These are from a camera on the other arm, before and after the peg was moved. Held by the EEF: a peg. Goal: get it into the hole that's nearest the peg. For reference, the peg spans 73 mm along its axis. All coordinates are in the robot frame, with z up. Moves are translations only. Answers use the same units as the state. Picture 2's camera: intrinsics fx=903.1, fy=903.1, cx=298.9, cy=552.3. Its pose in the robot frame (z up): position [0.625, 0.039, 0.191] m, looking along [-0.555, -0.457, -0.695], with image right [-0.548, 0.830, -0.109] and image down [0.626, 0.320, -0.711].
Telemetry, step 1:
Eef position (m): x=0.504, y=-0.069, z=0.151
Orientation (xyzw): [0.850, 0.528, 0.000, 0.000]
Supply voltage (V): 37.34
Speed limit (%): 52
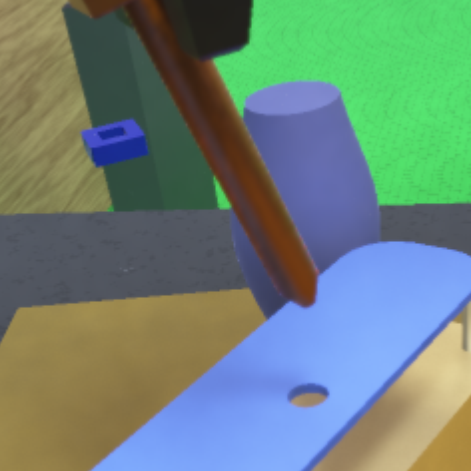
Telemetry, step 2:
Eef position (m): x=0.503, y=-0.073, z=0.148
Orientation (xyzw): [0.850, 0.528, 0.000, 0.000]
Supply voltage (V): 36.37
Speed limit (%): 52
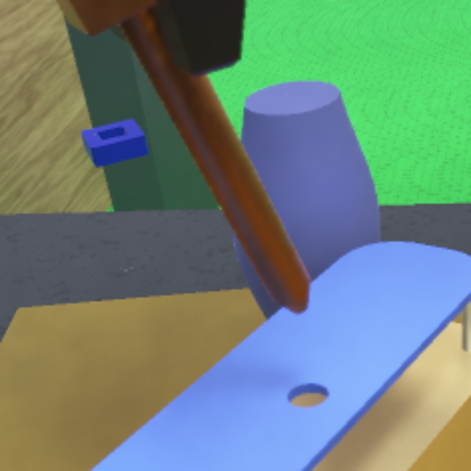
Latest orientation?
[0.850, 0.528, 0.000, 0.000]
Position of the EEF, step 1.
x=0.504, y=-0.069, z=0.151
